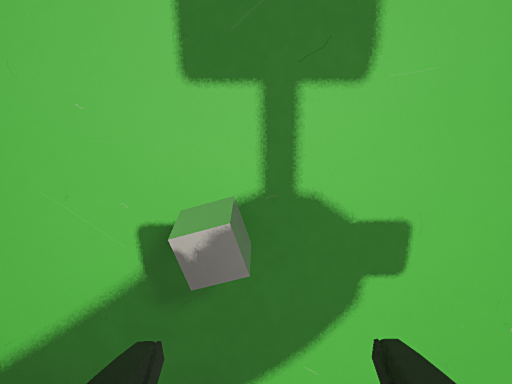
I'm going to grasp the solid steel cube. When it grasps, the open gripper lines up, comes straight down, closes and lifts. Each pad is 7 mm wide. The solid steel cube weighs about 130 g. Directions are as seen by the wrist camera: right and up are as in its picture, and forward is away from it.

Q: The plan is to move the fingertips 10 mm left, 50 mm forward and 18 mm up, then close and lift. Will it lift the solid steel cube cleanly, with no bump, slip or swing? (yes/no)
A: yes
